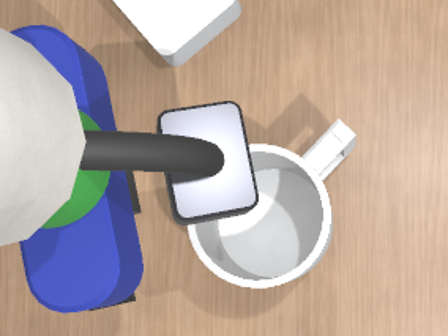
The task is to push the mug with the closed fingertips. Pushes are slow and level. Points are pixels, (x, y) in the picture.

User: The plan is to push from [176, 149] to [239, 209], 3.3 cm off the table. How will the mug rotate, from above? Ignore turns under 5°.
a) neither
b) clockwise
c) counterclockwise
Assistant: c
